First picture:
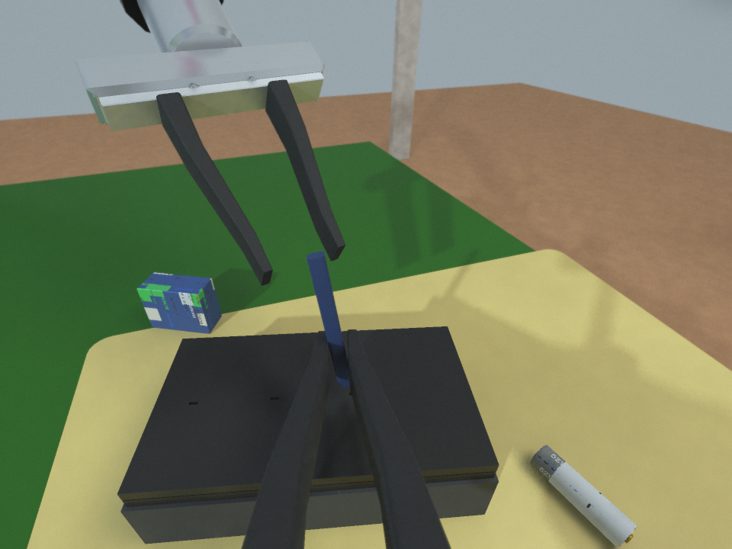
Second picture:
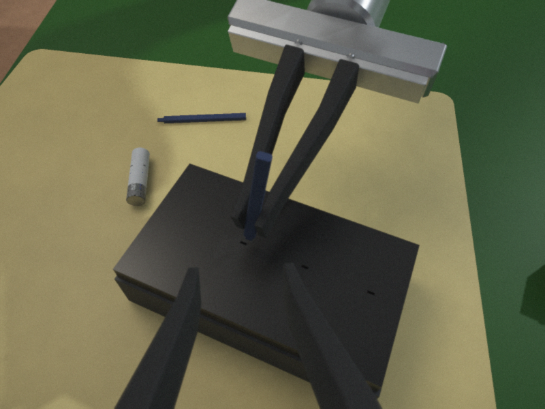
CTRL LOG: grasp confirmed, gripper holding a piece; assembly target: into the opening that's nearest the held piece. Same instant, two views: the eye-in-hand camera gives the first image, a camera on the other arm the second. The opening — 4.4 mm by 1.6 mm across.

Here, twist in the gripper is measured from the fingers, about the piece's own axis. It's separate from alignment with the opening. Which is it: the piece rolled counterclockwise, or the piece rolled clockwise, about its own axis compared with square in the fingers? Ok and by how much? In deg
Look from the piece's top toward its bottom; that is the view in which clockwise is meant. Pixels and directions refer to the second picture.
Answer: Unclear from this view: somewhere between 4° counterclockwise and 39° counterclockwise. I'd look again from closer, or from another side.

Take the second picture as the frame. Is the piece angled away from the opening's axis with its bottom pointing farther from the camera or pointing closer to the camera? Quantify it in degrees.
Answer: 4° farther

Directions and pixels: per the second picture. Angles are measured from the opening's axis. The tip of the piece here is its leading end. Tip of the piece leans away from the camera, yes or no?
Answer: Yes

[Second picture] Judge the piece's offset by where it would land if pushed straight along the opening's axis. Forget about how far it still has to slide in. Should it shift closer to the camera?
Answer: No

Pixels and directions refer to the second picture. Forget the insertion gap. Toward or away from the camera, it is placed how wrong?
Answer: Too much toward the camera
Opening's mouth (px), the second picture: (243, 243)
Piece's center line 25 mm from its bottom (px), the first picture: (338, 352)

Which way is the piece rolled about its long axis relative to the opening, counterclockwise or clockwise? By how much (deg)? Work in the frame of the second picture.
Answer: Hard to tell from this view: somewhere between 2° counterclockwise and 36° counterclockwise. I'd look again from closer, or from another side.

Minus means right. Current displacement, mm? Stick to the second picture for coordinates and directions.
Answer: -4 mm

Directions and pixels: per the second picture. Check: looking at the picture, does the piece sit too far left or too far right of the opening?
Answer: Too far right
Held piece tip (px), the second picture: (248, 239)
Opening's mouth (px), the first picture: (353, 393)

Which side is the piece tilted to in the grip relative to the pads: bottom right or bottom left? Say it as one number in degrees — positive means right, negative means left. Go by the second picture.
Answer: -8
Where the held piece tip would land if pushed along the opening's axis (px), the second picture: (249, 244)
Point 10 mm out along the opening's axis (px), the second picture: (242, 234)
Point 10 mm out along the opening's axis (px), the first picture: (353, 381)

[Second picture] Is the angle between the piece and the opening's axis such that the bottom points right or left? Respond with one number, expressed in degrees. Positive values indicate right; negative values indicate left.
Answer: -7

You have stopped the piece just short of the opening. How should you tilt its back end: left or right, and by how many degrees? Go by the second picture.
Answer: Left, 7°
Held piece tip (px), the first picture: (345, 385)
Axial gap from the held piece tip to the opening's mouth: 7 mm
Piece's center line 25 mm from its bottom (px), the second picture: (252, 218)
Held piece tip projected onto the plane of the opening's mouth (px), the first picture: (345, 394)
